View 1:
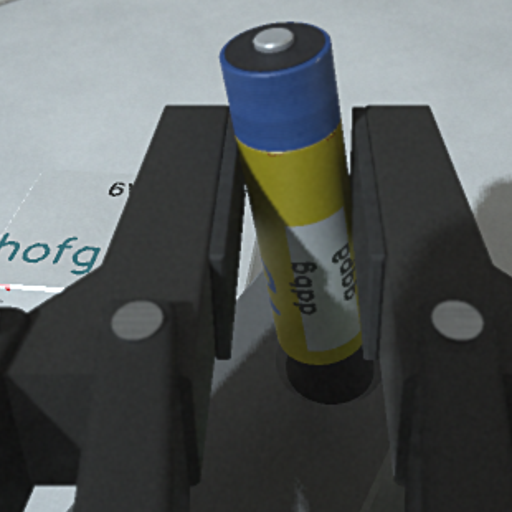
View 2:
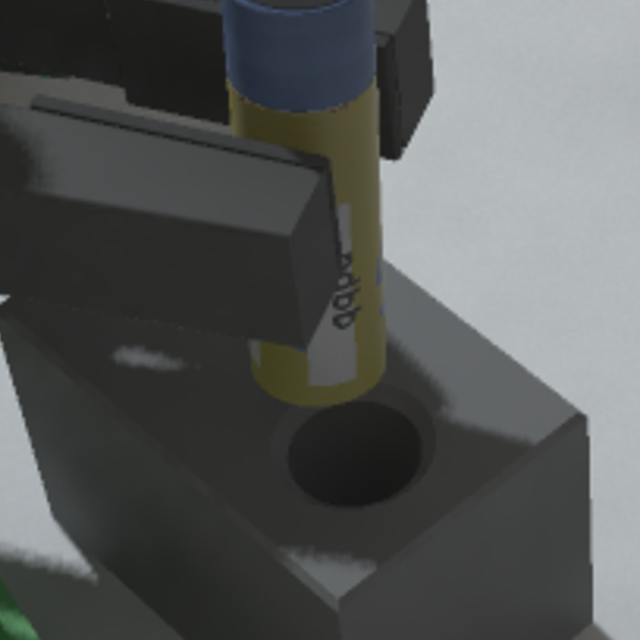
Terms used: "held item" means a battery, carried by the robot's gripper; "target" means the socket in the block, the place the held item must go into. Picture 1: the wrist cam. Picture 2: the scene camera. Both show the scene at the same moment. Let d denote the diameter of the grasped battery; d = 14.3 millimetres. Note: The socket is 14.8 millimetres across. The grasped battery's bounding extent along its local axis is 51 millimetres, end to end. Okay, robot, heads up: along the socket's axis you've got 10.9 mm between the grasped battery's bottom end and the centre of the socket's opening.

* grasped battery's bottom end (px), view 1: (322,328)
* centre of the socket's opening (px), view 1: (330,359)
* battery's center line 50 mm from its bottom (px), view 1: (274,45)
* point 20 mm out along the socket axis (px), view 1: (332,268)
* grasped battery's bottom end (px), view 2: (319,363)
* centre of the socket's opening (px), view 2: (353,443)
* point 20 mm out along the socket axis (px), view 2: (337,324)
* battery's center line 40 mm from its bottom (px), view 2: (301,56)
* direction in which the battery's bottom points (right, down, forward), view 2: [-0.06, 0.74, 0.67]
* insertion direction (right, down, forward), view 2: [-0.02, 0.65, 0.76]
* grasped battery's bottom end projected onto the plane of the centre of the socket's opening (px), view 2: (328,426)
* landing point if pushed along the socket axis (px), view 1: (321,376)

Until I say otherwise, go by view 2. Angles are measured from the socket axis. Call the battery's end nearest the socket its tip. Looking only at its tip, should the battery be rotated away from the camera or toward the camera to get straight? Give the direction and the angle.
Away from the camera, 7°

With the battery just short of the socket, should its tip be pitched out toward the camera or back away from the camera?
Back away from the camera

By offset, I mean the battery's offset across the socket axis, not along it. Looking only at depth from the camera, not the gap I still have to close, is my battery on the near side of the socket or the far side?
It's on the far side.

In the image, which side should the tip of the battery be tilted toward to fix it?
Right

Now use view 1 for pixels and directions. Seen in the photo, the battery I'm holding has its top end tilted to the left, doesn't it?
Yes

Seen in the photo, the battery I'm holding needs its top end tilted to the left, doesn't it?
No
